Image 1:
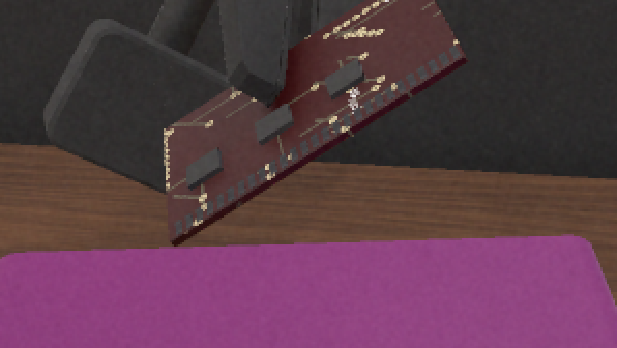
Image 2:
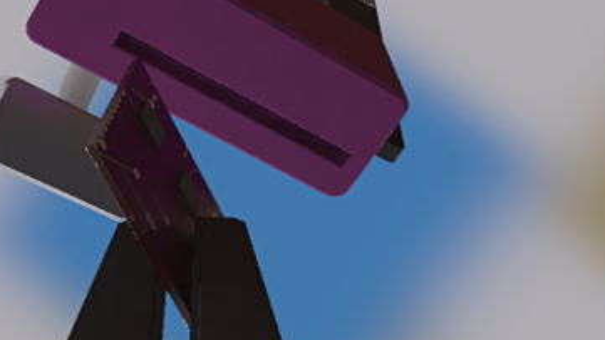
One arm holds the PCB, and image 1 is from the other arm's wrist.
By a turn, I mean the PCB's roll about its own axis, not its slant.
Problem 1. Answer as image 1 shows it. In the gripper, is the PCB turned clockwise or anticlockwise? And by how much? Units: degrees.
clockwise, 26 deg

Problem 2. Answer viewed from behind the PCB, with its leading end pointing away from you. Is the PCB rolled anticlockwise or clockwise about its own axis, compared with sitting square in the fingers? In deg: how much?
anticlockwise, 26 deg
